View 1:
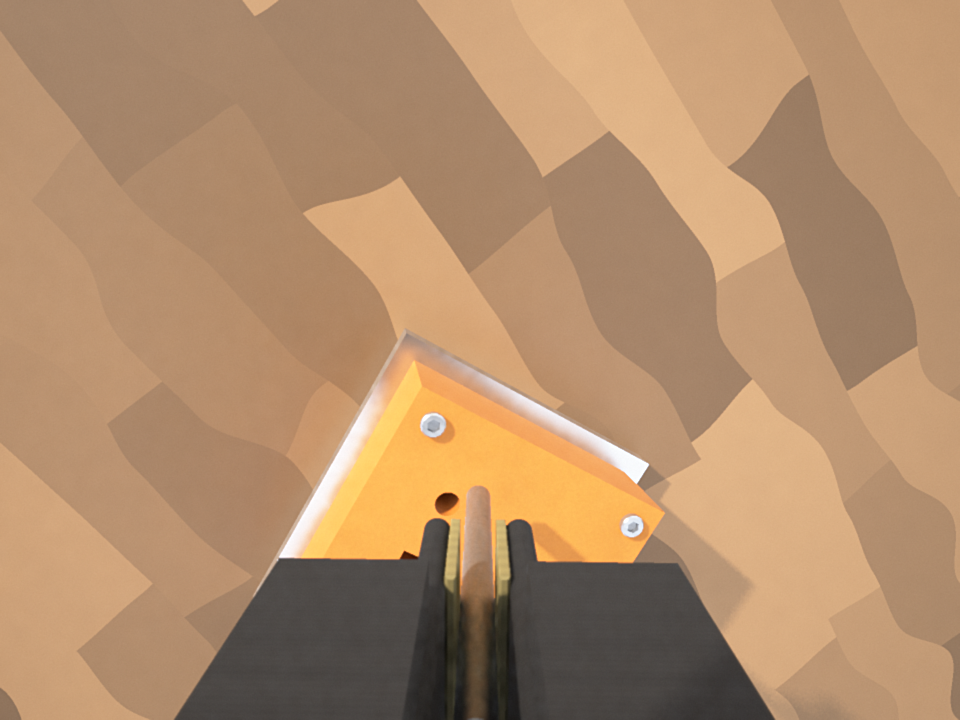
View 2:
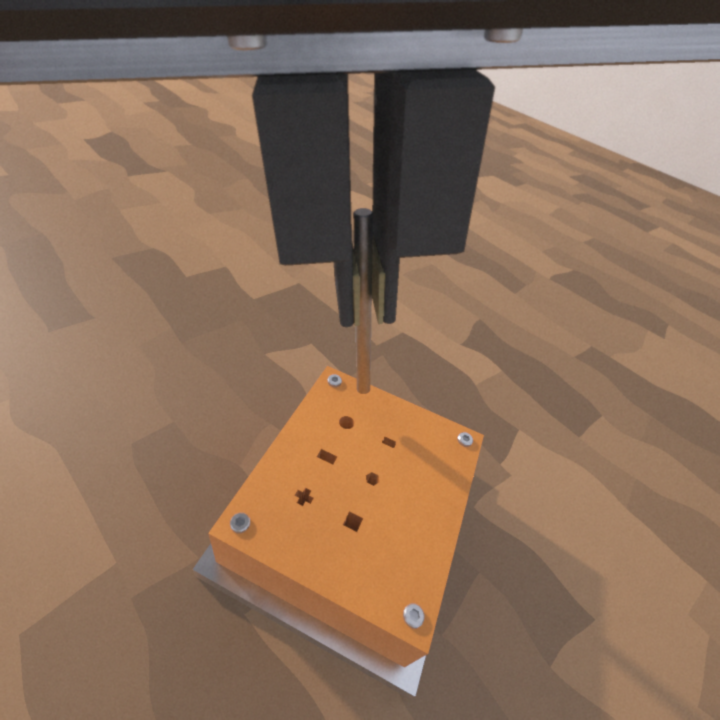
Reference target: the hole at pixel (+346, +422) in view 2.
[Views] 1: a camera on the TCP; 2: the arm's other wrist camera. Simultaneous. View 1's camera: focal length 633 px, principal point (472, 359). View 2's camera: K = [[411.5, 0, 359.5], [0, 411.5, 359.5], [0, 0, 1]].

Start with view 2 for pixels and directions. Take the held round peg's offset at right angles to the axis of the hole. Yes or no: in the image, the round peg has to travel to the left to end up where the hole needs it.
Yes
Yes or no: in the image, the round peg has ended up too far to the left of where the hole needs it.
No
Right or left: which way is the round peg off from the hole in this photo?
It's off to the right.
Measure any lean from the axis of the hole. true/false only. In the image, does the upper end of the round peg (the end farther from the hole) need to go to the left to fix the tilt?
false
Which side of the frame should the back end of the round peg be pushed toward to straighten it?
Right
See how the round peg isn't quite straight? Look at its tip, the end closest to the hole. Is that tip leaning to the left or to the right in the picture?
Right
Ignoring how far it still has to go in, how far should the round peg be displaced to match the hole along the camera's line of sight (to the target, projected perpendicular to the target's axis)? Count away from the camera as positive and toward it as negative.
-7.0 mm
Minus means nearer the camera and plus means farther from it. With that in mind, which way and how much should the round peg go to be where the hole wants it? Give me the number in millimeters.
-7.0 mm
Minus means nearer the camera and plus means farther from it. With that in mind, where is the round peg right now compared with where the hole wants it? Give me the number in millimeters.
+7.0 mm
